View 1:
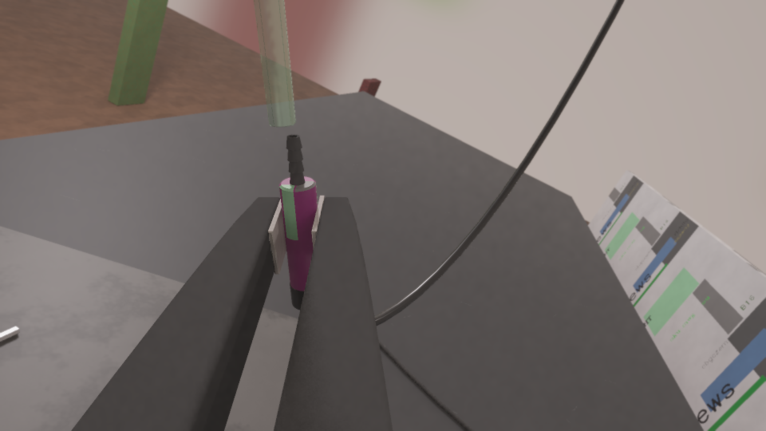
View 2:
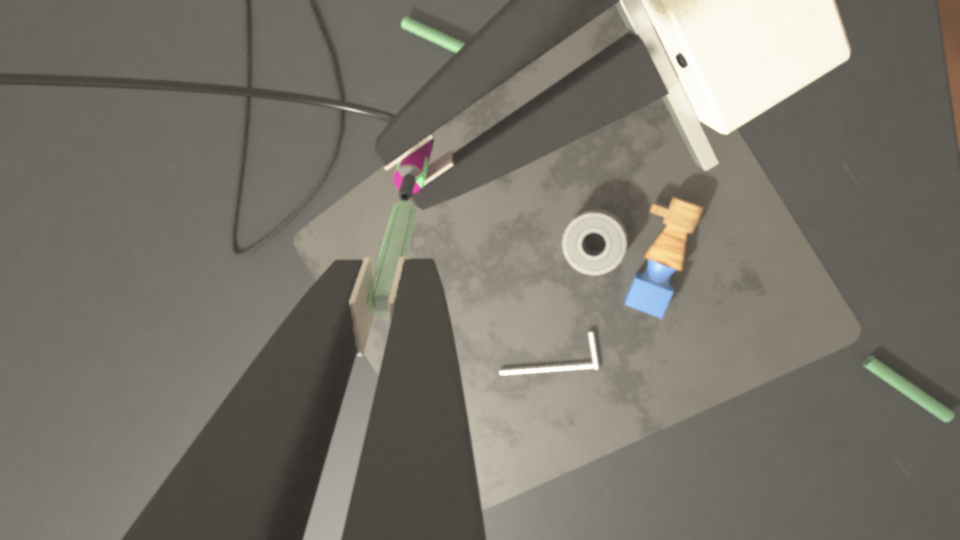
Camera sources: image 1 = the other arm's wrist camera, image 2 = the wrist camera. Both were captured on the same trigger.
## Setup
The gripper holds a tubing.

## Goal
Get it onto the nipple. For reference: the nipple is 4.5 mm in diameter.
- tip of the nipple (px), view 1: [293, 136]
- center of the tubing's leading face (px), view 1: [282, 123]
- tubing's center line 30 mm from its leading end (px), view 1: [269, 5]
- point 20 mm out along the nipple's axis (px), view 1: [286, 61]
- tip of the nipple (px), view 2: [404, 196]
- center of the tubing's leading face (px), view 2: [404, 210]
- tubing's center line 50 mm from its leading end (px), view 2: [382, 297]
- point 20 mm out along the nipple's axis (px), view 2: [396, 224]
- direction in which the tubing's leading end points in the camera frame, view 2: [-0.01, -0.51, 0.86]
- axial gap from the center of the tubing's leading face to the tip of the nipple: 3.0 mm
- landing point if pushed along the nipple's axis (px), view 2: [405, 206]
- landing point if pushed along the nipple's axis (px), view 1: [283, 134]
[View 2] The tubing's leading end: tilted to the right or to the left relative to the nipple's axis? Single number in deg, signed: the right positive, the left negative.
-0.5
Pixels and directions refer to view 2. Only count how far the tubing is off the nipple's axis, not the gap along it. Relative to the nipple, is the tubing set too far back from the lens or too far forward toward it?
Too far back from the lens, 3.4 mm.
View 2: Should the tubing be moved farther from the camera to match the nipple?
No
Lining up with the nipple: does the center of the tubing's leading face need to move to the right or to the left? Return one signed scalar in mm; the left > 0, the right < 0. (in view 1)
-2.6
